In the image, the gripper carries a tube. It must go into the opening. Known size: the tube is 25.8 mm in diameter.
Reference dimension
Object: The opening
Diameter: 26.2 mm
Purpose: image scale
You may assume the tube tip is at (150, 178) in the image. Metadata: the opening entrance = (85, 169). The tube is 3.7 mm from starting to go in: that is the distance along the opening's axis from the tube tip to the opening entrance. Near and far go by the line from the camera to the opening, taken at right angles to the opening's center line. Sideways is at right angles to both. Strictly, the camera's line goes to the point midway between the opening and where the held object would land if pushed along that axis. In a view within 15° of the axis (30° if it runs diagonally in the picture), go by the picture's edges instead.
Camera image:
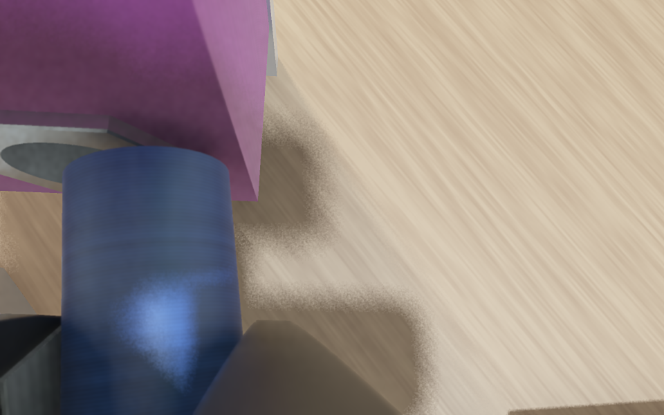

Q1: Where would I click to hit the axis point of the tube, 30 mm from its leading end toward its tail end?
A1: (157, 365)
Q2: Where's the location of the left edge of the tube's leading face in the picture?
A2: (62, 176)
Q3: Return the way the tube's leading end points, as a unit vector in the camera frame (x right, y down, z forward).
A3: [-0.13, -0.95, 0.27]
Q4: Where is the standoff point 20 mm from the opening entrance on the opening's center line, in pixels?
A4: (68, 279)
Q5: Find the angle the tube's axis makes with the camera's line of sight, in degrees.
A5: 69°
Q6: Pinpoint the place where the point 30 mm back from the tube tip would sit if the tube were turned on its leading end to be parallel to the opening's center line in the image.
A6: (127, 367)
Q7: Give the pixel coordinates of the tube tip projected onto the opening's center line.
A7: (82, 188)
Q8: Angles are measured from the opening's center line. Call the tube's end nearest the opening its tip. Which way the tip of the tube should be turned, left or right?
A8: It should be turned to the right.
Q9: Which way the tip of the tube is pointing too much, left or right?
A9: It points too much to the left.
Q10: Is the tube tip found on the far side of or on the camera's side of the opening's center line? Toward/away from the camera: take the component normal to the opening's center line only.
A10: camera's side
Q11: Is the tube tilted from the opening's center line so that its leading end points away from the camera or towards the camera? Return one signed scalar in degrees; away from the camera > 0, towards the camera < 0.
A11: 5
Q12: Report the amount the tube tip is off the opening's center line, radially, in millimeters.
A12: 16.8 mm
